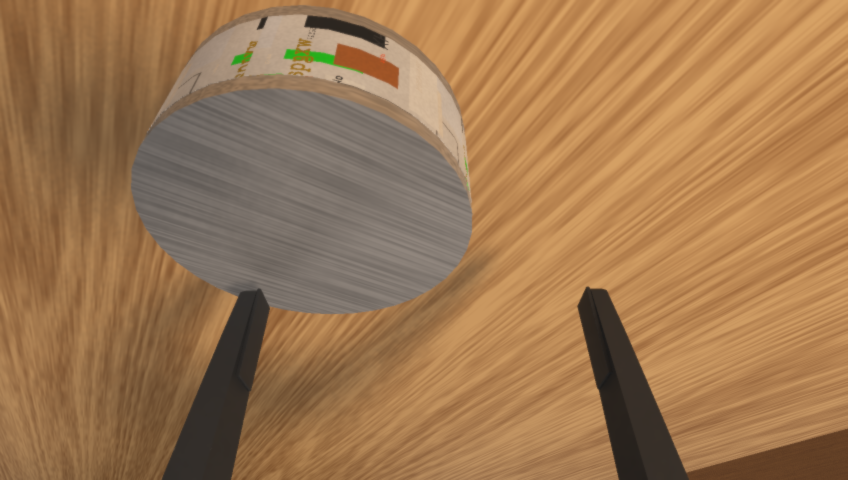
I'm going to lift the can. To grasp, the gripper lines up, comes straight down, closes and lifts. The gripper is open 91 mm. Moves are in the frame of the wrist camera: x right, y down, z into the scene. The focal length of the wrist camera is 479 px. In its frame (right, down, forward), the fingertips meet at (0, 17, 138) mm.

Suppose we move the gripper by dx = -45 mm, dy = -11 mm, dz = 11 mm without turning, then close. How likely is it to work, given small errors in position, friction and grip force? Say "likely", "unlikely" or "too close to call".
unlikely

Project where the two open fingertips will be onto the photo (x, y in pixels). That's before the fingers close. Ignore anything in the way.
(133, 257) and (426, 255)

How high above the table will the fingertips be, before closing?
26 mm

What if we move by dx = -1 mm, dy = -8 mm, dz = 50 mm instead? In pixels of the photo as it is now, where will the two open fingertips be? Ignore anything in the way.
(304, 262) and (536, 260)

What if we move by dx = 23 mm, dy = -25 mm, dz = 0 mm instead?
(344, 212) and (659, 210)

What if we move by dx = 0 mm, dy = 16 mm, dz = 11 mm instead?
(278, 343) and (569, 341)
